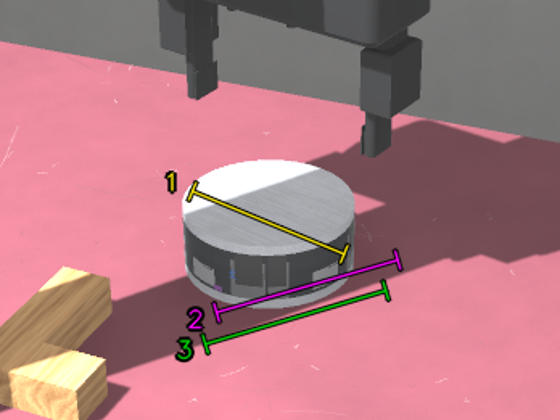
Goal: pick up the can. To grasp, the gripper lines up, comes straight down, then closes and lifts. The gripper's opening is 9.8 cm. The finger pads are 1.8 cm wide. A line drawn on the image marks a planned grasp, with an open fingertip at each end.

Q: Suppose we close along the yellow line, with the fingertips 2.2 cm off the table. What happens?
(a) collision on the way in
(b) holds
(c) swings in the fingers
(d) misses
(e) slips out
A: b
